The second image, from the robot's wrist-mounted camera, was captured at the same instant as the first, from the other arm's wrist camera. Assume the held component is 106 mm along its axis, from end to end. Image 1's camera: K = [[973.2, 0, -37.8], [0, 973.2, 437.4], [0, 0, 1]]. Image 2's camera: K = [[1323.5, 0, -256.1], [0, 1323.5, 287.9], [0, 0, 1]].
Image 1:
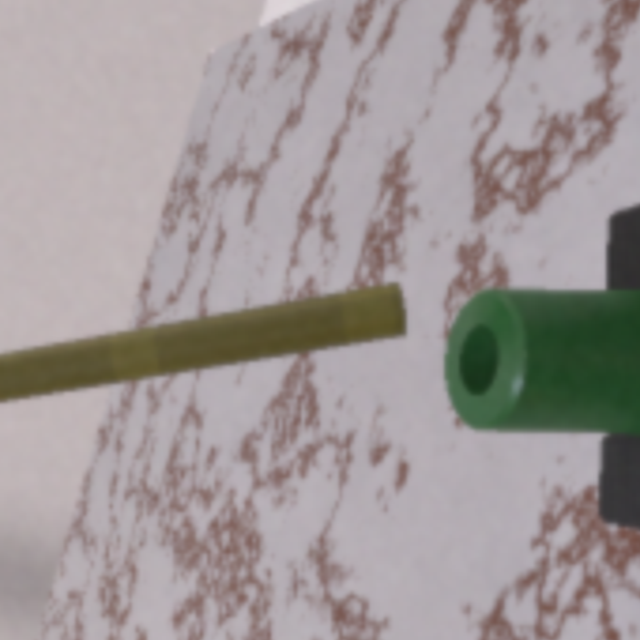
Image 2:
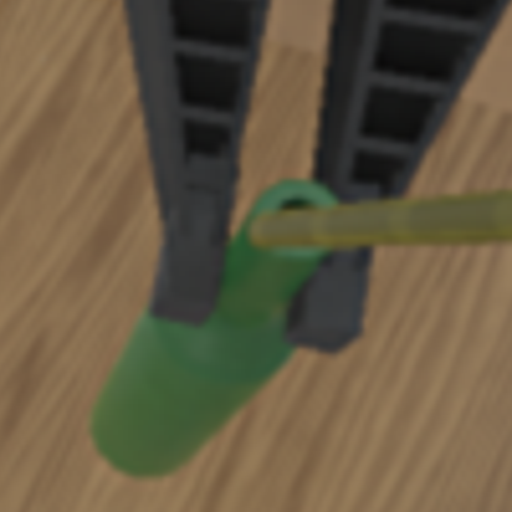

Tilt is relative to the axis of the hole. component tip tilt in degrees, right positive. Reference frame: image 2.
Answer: -5
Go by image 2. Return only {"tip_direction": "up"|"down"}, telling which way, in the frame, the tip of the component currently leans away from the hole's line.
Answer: {"tip_direction": "up"}
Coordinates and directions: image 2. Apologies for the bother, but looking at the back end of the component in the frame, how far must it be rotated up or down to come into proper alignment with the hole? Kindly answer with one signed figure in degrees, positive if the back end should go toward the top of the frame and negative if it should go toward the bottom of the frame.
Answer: +20°
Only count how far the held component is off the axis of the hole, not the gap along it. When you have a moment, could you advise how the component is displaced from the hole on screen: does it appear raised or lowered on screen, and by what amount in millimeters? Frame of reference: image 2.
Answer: Lowered, 3.0 mm
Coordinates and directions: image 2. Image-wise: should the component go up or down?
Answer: Up
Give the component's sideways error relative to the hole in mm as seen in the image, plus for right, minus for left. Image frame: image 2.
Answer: -5.3 mm
